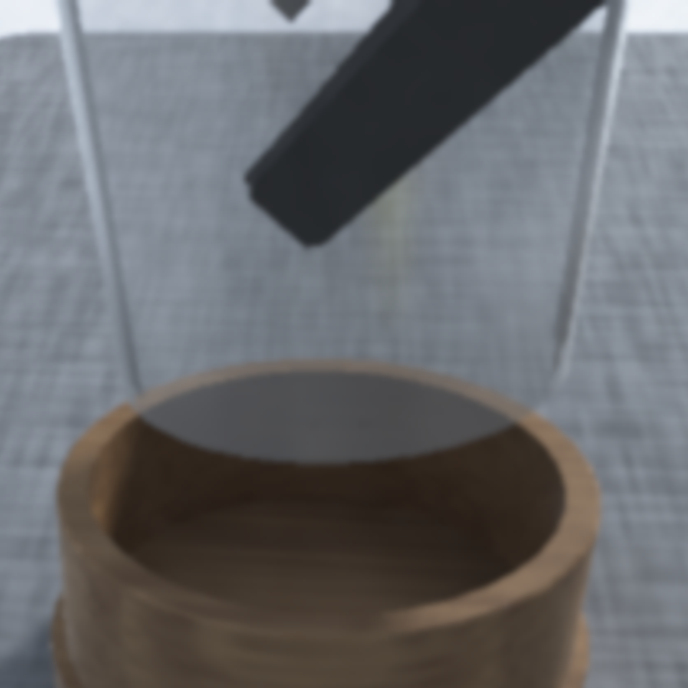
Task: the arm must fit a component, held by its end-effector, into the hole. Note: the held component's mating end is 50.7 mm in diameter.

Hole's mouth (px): (324, 478)
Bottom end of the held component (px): (340, 361)
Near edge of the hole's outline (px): (315, 614)
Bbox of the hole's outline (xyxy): [88, 370, 566, 615]
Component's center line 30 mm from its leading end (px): (339, 81)
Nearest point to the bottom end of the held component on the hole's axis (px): (329, 375)
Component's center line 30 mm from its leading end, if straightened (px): (357, 85)
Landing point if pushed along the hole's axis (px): (334, 463)
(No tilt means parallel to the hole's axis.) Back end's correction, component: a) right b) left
a
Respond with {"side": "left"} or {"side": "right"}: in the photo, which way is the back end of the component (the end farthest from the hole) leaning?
{"side": "left"}
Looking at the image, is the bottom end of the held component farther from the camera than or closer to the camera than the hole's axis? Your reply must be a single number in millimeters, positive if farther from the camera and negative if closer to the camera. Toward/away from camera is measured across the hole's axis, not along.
3.5
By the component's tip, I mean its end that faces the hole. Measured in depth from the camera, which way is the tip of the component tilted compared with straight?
Toward the camera
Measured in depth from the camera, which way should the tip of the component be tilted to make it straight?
Away from the camera
